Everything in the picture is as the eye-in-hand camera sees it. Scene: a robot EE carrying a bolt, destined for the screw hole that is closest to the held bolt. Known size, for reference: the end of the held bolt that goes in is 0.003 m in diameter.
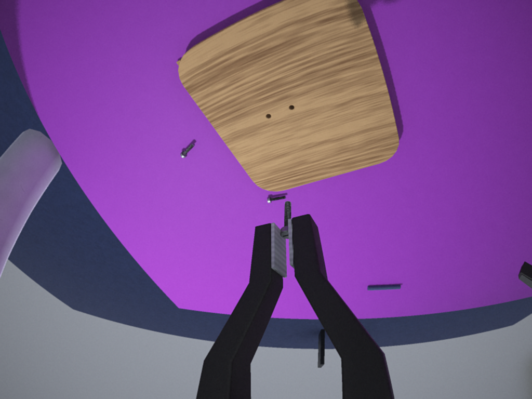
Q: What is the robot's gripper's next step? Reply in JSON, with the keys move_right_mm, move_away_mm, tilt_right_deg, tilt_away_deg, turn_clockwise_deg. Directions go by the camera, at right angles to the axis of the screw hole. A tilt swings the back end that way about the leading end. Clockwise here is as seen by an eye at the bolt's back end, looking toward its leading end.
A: {"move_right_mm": -0.1, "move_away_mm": -0.1, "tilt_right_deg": -2, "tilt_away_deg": 0, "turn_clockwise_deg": 0}

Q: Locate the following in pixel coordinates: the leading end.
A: (288, 203)

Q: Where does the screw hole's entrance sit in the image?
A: (291, 107)

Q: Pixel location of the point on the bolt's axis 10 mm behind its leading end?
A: (287, 221)

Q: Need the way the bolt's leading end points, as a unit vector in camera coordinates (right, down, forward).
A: [0.06, -0.74, 0.67]

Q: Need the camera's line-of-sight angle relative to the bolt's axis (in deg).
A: 49

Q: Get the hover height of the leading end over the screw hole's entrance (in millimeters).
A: 84

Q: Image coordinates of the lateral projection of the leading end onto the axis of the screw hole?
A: (287, 202)

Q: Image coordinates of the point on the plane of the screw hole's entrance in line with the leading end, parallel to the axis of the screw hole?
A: (291, 107)

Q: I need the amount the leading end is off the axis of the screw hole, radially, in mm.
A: 0
